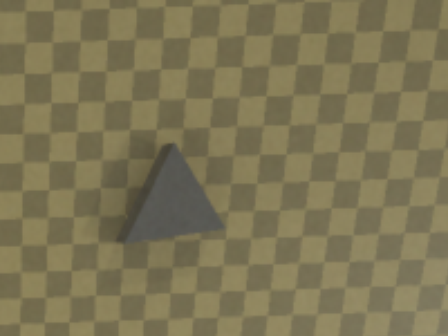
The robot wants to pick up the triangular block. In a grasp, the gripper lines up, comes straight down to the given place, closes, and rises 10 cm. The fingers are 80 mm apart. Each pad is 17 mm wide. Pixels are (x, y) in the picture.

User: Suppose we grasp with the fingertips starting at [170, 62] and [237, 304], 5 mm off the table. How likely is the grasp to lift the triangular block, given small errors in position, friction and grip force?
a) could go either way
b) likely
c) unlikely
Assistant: a
